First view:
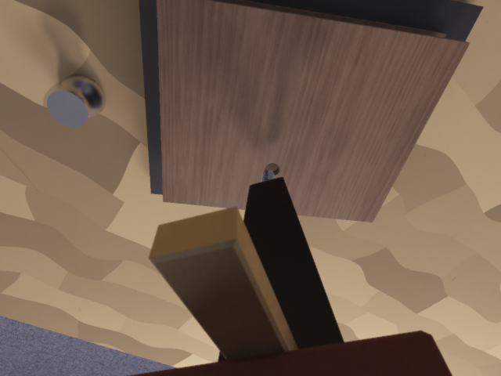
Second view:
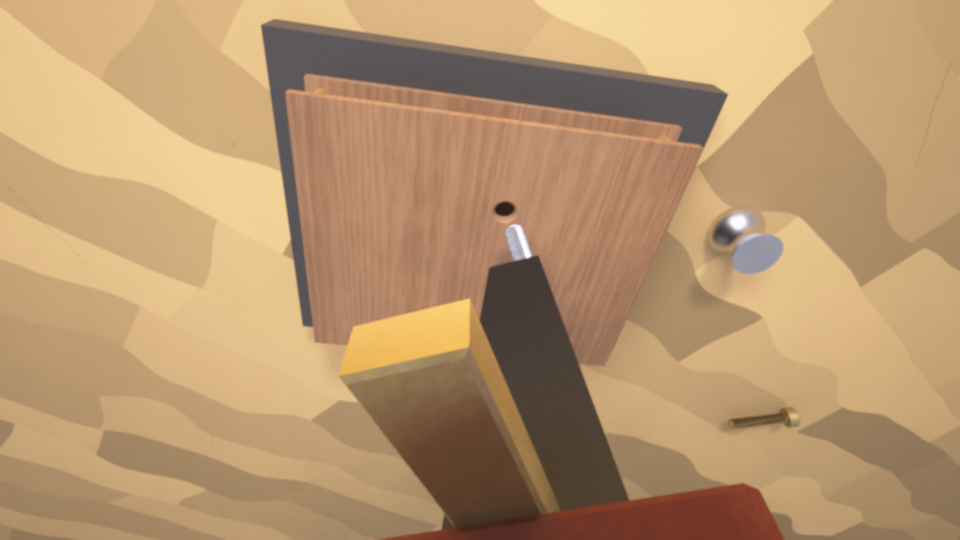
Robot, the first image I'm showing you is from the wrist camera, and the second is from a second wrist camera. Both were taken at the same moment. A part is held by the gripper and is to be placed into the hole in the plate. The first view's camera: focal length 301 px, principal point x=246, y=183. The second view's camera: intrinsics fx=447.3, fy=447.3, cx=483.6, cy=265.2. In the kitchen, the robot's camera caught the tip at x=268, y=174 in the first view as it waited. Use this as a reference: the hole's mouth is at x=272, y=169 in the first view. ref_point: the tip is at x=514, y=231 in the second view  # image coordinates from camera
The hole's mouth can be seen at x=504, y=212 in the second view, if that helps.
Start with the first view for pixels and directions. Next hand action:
Swing the part's rear end 5.9 degrees right and 8.1 degrees to the far side, pivoting on its tip. Shift the part 2 mm right and 3 mm to the far side. Then slide it straight in.
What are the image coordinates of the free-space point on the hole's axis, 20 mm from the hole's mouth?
x=275, y=193
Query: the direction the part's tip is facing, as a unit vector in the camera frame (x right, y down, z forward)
[0.11, -0.49, 0.86]
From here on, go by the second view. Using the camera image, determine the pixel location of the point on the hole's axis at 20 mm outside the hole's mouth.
x=508, y=245
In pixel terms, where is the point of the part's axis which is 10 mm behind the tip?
x=520, y=251
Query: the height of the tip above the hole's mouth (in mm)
8
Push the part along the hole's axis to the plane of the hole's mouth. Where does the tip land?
x=512, y=218
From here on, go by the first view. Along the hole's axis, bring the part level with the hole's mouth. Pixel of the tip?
x=267, y=165
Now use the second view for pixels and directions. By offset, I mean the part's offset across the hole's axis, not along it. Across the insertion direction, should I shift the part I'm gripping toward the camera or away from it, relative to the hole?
I should shift it toward the camera.
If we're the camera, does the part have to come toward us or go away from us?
toward us
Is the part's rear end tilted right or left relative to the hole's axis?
Right
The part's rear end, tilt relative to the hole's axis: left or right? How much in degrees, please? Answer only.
6.0 degrees right
